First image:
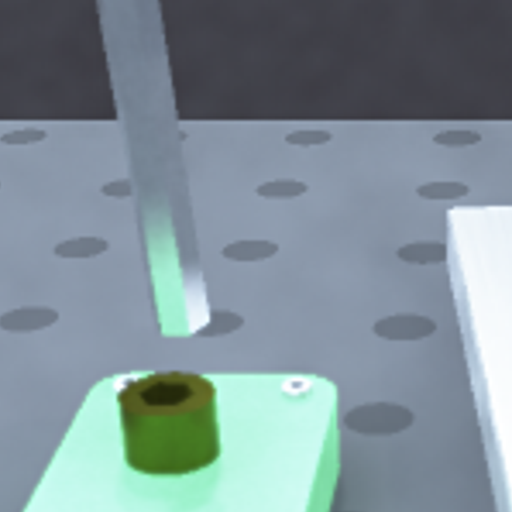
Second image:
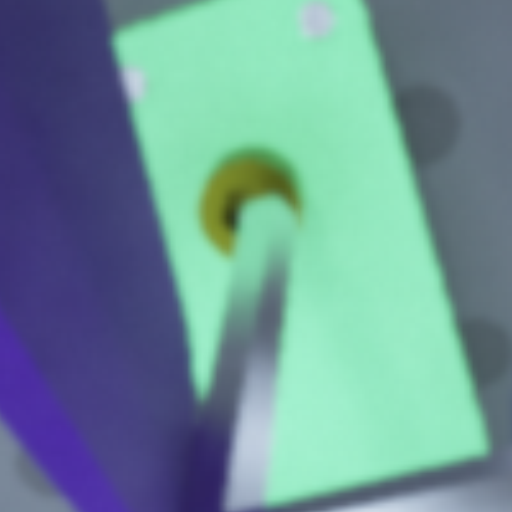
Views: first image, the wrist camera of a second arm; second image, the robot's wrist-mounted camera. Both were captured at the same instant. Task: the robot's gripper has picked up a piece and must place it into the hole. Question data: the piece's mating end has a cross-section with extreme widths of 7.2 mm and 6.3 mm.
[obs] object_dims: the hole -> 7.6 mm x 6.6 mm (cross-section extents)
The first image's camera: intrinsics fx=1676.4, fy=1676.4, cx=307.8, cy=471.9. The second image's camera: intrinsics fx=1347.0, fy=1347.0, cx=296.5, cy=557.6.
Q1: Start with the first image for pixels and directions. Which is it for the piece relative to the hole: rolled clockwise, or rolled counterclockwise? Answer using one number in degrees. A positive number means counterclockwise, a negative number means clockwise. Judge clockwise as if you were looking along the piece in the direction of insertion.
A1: -2
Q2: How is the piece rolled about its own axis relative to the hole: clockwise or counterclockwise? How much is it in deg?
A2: Clockwise, 2°
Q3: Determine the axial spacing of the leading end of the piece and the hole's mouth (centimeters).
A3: 0.98 cm
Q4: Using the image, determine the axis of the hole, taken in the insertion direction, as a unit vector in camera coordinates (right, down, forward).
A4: [0.05, 0.87, 0.49]
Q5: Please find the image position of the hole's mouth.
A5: x=166, y=393
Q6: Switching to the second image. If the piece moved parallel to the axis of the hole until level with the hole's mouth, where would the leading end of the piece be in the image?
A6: x=272, y=204
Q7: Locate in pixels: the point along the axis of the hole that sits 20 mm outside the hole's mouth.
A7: x=238, y=255
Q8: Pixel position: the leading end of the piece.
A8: x=268, y=224
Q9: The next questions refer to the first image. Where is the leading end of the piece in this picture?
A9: x=182, y=324
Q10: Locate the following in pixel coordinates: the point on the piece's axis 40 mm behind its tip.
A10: x=130, y=18
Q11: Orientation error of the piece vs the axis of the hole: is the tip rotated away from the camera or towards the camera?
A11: Away
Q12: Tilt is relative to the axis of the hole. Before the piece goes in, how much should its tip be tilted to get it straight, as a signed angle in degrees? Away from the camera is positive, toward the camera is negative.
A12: -5°
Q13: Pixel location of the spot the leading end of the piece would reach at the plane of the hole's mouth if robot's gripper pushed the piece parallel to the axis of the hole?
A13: x=189, y=393
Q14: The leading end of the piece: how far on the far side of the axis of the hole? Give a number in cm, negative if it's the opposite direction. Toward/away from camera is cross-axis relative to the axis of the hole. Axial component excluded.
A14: -0.06
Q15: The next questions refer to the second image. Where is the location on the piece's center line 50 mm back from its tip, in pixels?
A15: x=235, y=430
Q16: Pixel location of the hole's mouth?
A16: x=249, y=213
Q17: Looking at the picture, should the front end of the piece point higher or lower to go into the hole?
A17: lower
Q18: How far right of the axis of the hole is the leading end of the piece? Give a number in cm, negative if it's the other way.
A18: 0.28
